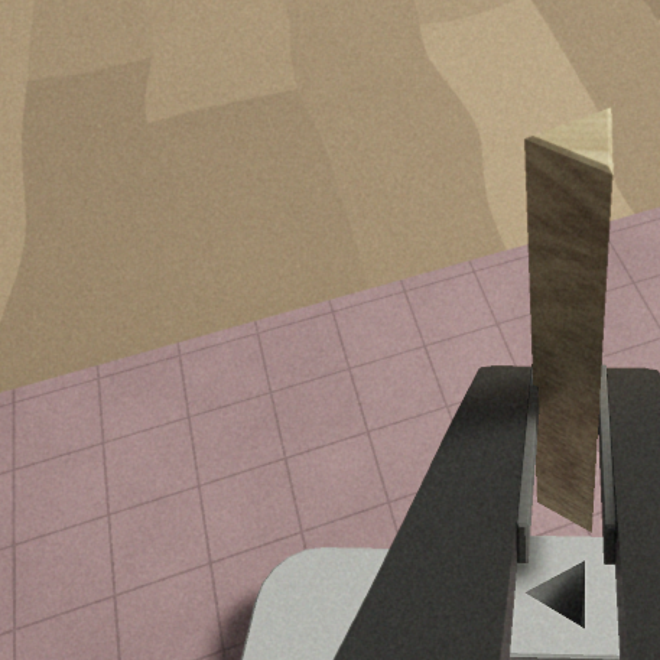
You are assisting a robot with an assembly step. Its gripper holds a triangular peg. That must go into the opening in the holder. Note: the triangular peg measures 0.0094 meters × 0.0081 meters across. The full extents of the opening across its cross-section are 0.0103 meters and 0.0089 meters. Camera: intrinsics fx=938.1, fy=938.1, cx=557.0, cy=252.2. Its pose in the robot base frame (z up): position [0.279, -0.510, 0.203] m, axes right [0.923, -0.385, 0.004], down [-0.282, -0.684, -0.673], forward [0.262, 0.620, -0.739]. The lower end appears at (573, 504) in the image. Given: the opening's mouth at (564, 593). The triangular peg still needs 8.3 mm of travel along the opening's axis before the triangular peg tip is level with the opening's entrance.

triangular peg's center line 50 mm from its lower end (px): (579, 287)
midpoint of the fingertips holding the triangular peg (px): (568, 379)
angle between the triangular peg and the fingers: 63°
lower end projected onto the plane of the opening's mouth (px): (572, 529)
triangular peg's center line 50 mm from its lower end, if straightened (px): (581, 286)
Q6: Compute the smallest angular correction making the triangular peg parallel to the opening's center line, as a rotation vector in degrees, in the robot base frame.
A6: [0, 0, 0]
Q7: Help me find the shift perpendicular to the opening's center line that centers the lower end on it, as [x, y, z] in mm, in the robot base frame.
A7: [-5.0, -8.8, 0.0]
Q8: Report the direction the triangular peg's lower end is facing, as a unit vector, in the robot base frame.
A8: [0.01, 0.00, -1.00]
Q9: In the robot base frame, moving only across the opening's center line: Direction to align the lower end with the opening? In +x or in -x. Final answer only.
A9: -x
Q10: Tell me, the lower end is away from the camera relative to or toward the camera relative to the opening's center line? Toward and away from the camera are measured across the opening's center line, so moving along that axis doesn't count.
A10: away
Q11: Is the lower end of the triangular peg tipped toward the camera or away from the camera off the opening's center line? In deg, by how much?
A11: 0°
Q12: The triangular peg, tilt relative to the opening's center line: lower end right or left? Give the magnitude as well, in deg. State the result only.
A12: 0°
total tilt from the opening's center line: 0°
